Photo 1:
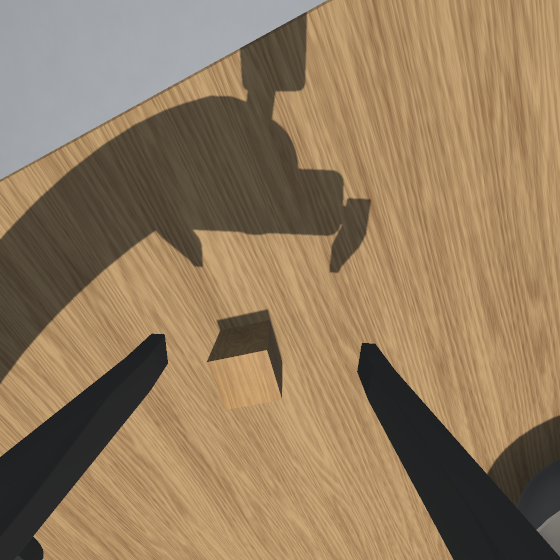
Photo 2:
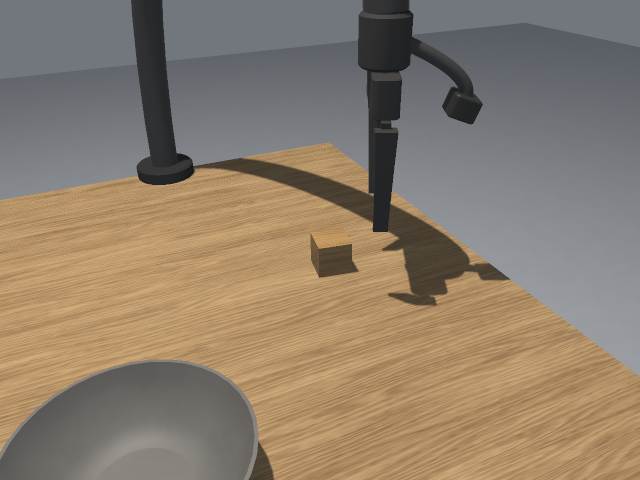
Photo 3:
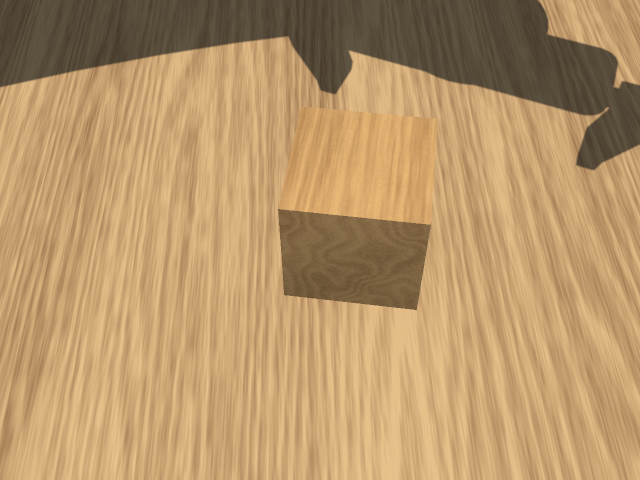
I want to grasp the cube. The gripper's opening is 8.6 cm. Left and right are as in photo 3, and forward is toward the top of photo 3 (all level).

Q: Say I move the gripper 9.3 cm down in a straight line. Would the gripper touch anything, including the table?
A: Yes
